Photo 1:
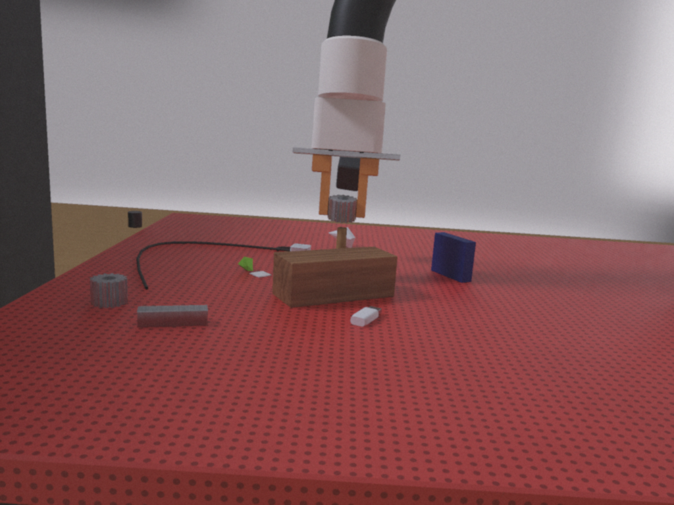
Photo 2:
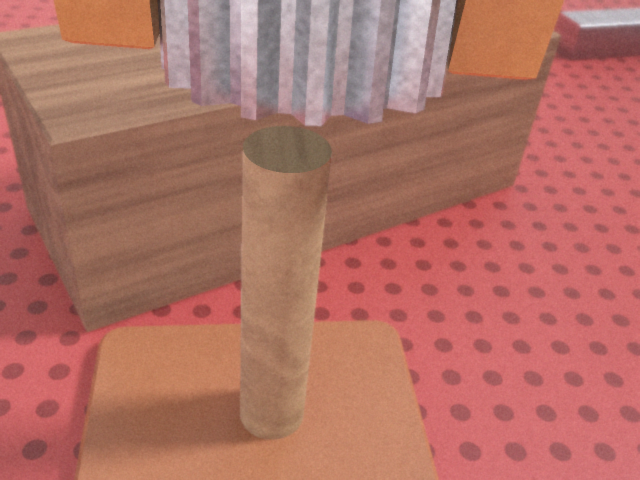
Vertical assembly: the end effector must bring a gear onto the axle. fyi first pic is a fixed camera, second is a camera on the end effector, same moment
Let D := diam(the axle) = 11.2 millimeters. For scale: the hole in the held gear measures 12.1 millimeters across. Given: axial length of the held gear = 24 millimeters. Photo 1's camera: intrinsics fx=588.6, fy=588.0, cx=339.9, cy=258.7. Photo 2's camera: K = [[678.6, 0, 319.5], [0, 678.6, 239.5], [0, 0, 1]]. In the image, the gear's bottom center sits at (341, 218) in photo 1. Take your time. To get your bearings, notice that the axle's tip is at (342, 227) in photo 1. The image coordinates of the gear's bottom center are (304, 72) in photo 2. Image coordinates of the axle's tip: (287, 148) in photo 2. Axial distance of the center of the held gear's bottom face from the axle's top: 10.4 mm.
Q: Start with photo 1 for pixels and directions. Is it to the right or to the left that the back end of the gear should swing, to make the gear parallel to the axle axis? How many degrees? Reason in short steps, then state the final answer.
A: Bottom at (341, 218)
20 mm back along its center line: (342, 201)
If it were straight, that would be at (342, 201)
The difference has a component of 0.2 px to the right
At about 0.89 px/mm, that's 0.2 / 0.89 = 0.2 mm
Its back end leans asin(0.2 / 20) = 1° that way, so its bottom points to the left
Final answer: Left, 1°
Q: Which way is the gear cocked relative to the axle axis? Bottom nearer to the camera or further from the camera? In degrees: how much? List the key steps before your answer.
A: If it were straight, the gear would be seen about 80° from end-on
It's seen about 73° from end-on
Its back end leans 80 - 73 = 7° nearer to the camera, so its bottom points further from the camera
Final answer: Further, 7°
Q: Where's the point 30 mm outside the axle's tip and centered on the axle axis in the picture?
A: (343, 201)
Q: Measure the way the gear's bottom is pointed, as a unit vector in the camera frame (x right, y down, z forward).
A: [-0.07, 0.93, 0.36]
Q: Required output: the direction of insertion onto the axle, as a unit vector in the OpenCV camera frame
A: [-0.06, 0.97, 0.24]
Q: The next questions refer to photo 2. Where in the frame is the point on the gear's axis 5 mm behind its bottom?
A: (306, 28)
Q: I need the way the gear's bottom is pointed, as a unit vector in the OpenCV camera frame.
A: [-0.06, 0.85, 0.52]
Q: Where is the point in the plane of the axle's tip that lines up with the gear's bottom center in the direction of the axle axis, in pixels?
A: (298, 148)
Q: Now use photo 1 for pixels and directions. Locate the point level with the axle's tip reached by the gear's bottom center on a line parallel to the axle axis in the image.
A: (341, 227)
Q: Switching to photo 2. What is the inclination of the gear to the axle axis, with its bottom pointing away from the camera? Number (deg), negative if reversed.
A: -7
